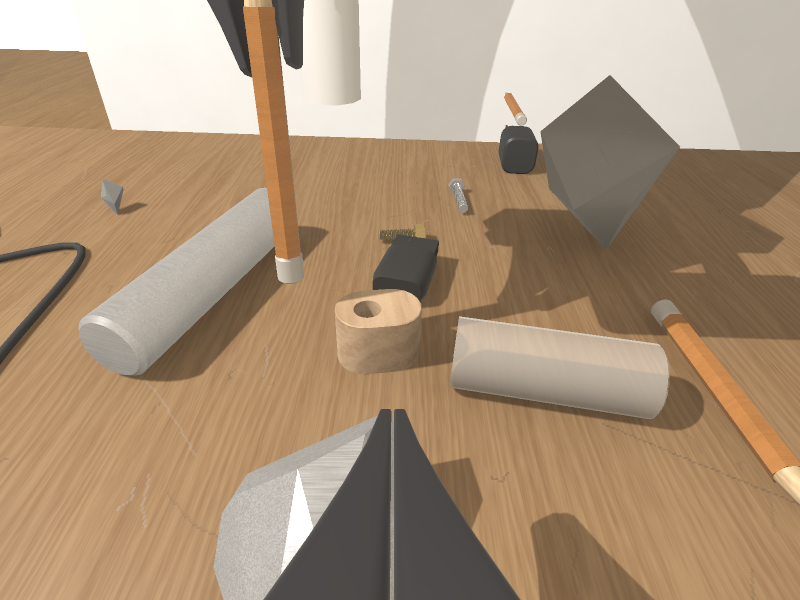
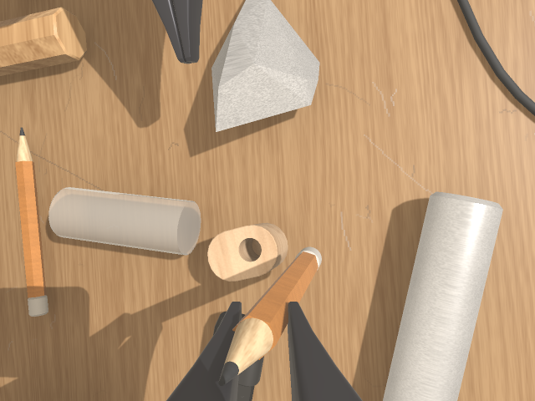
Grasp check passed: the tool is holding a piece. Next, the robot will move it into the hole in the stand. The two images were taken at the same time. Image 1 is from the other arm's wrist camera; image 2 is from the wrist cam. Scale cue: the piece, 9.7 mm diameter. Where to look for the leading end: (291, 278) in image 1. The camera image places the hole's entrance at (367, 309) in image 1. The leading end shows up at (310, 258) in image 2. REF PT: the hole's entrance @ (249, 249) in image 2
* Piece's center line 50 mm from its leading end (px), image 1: (275, 142)
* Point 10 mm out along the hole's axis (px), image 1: (367, 287)
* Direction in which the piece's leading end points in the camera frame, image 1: [-0.02, 0.84, 0.54]
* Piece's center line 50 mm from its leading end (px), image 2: (286, 290)
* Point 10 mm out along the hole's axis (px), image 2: (243, 252)
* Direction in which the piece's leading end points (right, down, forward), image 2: [0.22, -0.07, 0.97]
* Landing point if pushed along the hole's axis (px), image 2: (313, 255)
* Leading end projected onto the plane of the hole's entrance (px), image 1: (294, 301)
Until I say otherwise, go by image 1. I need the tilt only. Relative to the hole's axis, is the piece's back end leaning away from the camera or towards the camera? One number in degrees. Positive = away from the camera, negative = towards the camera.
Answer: +4
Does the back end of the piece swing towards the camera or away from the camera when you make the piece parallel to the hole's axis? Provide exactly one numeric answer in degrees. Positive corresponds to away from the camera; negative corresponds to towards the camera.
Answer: -4
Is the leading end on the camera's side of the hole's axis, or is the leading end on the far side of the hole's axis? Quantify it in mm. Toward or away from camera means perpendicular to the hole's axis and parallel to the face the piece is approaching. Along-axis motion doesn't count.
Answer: Far side, 8.4 mm
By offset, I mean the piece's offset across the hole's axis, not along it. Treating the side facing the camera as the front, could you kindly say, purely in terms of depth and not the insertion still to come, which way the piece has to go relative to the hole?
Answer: Toward the front
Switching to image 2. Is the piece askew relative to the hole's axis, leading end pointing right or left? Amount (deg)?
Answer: Left, 1°
